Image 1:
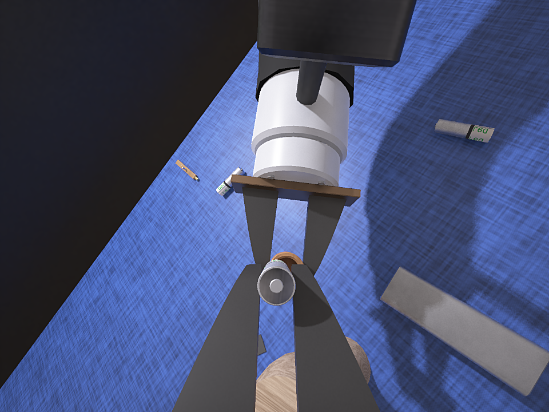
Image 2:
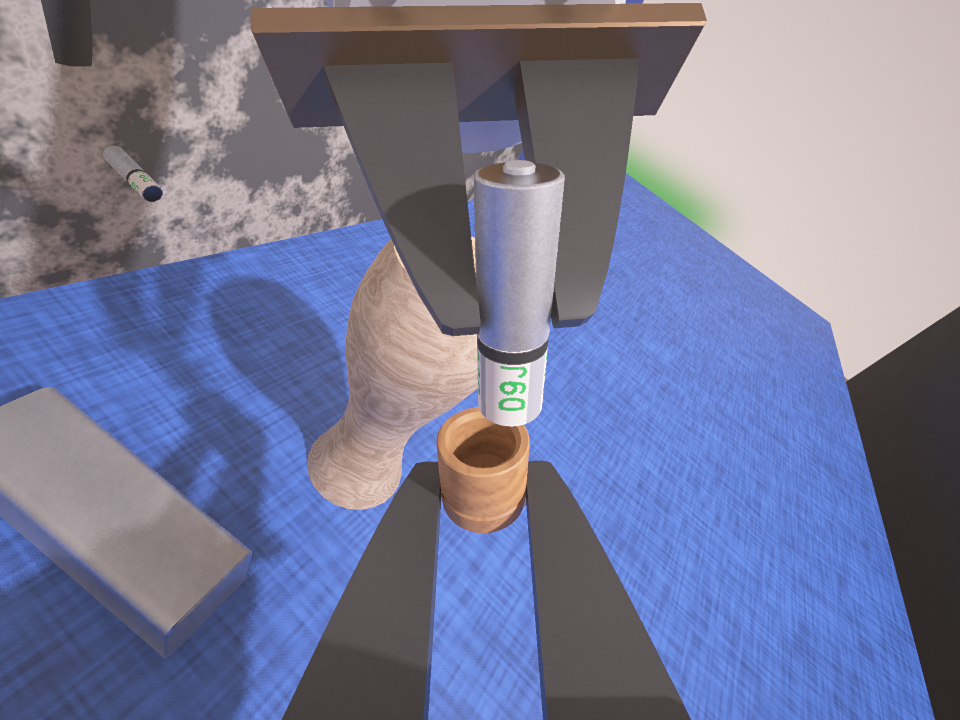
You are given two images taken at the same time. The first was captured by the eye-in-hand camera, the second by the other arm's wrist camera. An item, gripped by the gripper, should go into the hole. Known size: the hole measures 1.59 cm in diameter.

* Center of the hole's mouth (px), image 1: [286, 271]
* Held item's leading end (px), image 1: [276, 272]
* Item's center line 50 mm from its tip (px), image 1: [276, 285]
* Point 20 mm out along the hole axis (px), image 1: [288, 274]
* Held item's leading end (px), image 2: [509, 404]
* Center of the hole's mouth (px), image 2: [482, 438]
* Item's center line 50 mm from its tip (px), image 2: [519, 172]
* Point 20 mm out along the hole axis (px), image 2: [482, 373]
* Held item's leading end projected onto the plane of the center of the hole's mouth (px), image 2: [508, 436]
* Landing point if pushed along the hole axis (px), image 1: [276, 270]

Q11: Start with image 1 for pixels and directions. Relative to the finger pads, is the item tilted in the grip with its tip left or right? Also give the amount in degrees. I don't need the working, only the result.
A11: 0 degrees

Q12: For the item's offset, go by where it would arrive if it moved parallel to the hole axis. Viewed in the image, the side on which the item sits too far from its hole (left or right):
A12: Left

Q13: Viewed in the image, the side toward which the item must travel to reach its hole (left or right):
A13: Right
